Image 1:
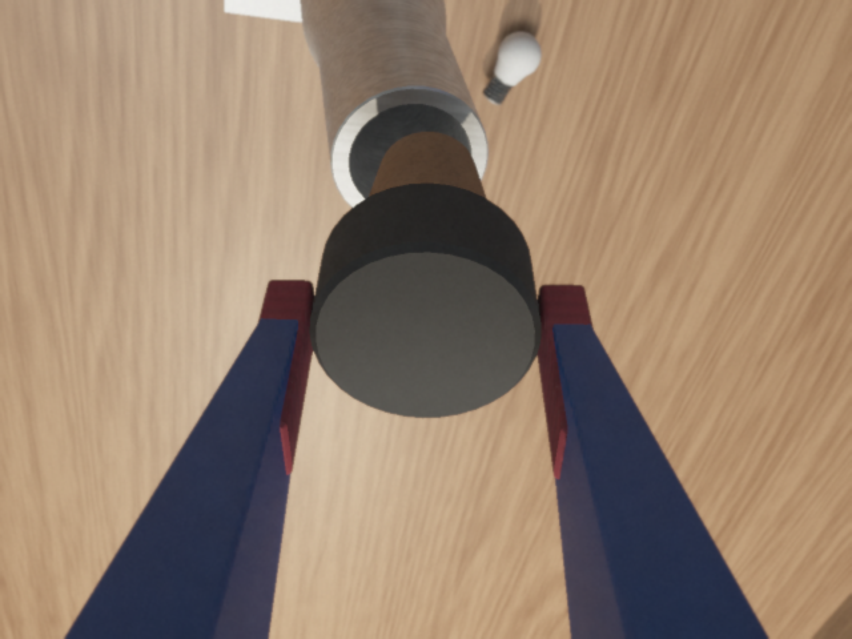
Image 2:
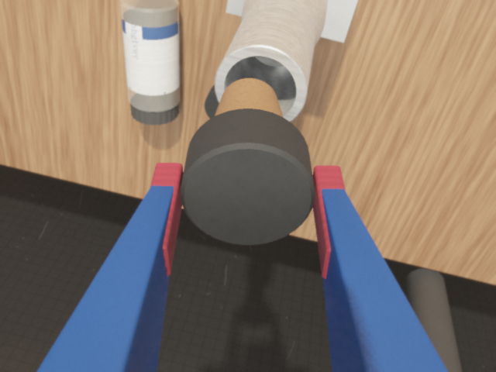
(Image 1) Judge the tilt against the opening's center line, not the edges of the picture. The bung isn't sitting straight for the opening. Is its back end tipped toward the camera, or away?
Toward

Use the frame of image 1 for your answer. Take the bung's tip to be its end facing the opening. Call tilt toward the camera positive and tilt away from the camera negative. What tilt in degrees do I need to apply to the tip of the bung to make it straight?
+4°

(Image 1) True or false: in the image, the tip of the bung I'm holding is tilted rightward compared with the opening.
True

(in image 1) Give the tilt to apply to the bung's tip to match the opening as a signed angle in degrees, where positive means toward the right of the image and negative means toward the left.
-8°

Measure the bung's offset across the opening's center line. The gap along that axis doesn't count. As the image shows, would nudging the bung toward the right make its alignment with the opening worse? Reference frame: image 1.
Yes

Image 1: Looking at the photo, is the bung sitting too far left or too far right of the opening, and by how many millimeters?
Too far right, 2.5 mm

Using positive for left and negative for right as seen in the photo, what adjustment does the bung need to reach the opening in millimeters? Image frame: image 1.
+2.5 mm
